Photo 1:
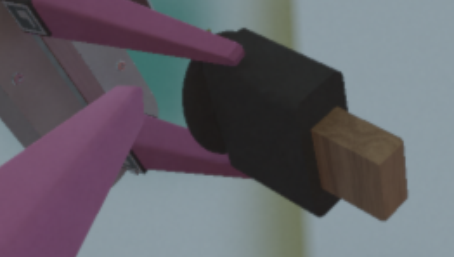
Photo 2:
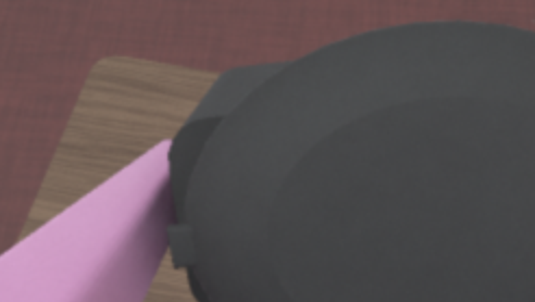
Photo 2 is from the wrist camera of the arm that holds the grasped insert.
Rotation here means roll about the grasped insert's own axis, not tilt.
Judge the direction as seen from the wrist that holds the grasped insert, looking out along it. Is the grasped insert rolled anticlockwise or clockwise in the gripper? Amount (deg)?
8° anticlockwise
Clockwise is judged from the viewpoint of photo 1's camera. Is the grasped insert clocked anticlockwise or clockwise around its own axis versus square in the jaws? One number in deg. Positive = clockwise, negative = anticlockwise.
8
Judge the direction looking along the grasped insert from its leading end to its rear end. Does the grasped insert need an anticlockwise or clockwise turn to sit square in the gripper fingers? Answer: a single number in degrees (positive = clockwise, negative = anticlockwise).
-8
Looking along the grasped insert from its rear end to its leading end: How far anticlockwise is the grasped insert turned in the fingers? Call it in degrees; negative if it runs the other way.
8
